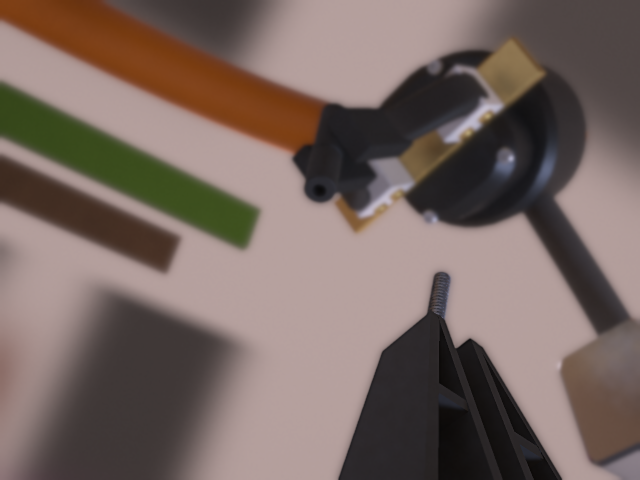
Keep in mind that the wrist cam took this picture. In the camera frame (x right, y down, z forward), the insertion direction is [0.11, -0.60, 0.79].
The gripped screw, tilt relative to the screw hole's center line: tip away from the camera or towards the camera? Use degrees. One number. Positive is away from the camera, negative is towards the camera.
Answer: -4
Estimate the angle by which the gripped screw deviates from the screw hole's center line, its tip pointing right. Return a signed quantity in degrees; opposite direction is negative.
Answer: 8
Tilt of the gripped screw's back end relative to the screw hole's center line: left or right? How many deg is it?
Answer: left, 8°
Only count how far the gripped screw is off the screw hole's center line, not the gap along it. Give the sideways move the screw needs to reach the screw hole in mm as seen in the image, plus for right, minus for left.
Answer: -24.5 mm
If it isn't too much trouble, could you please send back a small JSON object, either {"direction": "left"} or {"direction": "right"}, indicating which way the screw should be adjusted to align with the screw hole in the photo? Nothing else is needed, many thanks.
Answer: {"direction": "left"}
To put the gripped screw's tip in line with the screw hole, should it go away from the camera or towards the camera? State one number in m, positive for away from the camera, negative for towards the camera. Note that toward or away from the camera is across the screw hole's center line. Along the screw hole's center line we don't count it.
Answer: 0.0202
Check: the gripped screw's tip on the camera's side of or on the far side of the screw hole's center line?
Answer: camera's side
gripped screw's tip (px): x=442, y=277
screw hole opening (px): x=319, y=190
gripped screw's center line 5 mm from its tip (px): x=438, y=299
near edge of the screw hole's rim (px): x=319, y=184
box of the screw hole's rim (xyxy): [312, 184, 326, 196]
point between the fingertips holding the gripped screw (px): x=432, y=348
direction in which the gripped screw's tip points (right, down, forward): [0.25, -0.64, 0.73]
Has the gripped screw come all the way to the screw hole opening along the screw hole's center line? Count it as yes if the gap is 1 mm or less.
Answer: no
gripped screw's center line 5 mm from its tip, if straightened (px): x=443, y=298
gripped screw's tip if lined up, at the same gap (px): x=287, y=351
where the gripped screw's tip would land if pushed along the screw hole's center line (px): x=433, y=122
